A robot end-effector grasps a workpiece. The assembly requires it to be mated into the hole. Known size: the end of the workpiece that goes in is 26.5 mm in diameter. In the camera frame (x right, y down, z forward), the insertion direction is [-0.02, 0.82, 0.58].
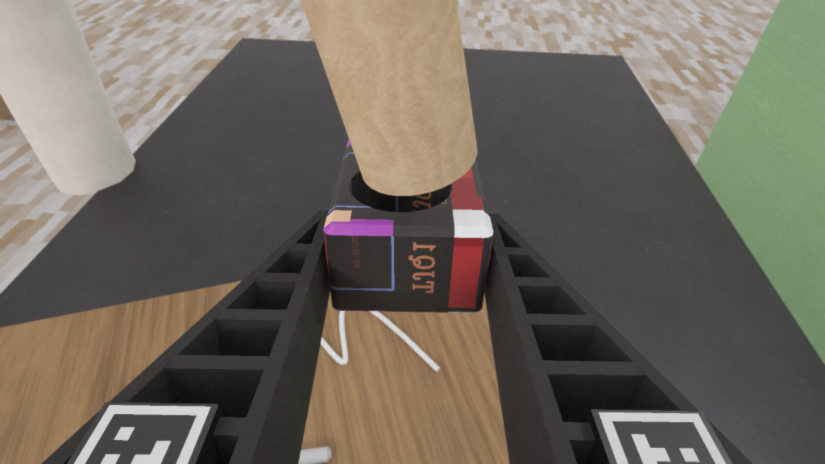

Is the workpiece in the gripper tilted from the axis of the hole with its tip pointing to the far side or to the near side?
far side
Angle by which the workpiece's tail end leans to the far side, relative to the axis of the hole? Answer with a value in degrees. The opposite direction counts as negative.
-7
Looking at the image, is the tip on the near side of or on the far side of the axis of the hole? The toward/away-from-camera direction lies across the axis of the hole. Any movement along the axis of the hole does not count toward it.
near side
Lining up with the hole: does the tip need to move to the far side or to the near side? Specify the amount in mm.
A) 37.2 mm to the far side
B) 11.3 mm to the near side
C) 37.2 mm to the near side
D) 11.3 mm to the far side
D
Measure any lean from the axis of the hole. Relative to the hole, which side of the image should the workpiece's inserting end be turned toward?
Left
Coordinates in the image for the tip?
[418, 158]
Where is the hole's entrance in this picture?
[400, 184]
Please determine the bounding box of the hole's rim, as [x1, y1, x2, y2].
[349, 161, 452, 212]
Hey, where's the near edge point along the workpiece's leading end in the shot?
[420, 194]
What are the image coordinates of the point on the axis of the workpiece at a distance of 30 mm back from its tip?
[385, 22]
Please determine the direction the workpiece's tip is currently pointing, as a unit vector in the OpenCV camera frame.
[0.21, 0.72, 0.66]
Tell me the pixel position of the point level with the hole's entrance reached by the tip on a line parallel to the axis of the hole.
[416, 207]
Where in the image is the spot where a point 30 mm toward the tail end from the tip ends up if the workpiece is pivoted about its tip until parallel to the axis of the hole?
[422, 13]
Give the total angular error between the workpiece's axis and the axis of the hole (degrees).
15°
